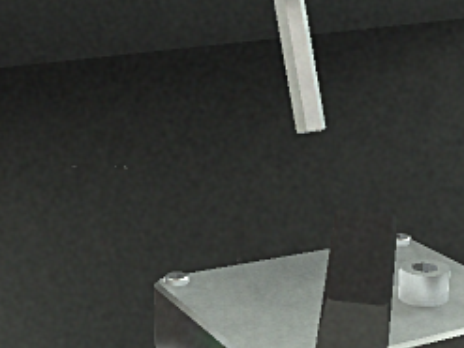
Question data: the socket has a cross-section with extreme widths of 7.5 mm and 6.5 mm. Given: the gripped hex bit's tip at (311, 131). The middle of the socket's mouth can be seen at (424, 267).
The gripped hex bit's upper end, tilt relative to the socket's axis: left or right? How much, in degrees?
left, 12°
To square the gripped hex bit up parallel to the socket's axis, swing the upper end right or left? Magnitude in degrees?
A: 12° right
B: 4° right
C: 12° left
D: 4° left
A
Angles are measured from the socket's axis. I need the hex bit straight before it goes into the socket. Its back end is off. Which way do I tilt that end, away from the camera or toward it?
Toward the camera.
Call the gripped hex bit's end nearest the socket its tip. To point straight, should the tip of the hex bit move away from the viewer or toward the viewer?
away
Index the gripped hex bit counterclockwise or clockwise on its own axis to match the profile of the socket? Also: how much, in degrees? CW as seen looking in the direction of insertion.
Hard to tell from this view: somewhere between 4° counterclockwise and 33° counterclockwise. A closer look or another angle would help.
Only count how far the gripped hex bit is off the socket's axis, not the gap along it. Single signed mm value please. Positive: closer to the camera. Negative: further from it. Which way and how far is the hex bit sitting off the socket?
19.8
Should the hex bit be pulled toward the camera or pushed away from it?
pushed
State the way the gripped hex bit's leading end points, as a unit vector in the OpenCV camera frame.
[0.16, 0.98, 0.11]
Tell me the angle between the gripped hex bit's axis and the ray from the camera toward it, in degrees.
90°
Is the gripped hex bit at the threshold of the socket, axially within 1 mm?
no
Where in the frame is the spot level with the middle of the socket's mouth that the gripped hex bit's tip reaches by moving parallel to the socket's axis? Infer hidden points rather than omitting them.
(307, 290)
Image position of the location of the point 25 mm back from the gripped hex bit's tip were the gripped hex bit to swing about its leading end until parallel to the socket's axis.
(314, 19)
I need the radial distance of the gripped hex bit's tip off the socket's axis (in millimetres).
34.8 mm
